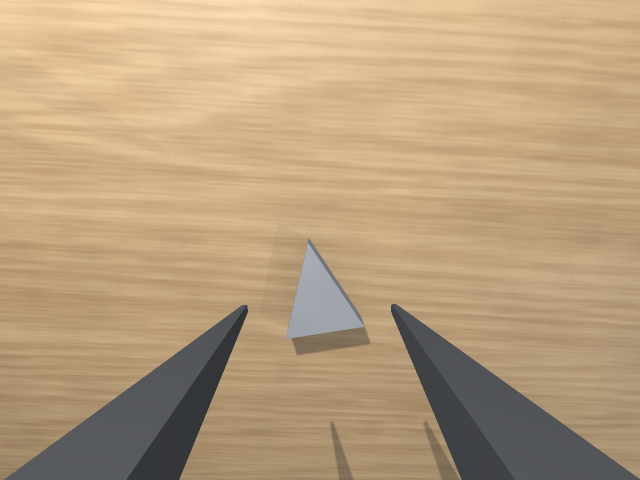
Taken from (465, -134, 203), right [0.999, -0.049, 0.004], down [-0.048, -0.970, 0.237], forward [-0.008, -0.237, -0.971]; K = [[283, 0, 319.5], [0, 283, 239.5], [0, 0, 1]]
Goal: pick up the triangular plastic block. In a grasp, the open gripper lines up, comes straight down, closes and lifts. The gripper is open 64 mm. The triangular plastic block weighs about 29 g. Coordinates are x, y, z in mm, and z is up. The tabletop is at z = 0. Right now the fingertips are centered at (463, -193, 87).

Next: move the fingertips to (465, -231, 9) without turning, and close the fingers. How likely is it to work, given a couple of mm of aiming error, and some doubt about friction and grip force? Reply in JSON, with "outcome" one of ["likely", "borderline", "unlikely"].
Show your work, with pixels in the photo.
Open fingertips: (282, 306) and (368, 305)
Their height above the table: 9 mm
Way in: clear.
The fingers overlap it by 6 mm from their tips.
Width at the pads: 45 mm
Once gripped, the pads press on it about 25° from head-on.
Weight: about 29 g
Center of mass: (319, 299), 5 mm horizontally from the middle of where it's gripped
The pads can hold that.
Answer: {"outcome": "likely"}

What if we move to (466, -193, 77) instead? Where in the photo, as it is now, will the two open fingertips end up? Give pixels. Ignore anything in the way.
(259, 297) and (392, 297)

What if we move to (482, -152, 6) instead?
(297, 197) and (390, 197)

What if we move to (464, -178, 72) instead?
(255, 265) and (387, 265)

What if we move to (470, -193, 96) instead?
(259, 317) and (412, 316)

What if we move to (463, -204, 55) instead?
(263, 299) and (376, 298)

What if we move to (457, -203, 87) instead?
(238, 328) and (378, 327)

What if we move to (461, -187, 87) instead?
(243, 296) and (388, 295)

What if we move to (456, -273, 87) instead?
(252, 452) and (377, 451)
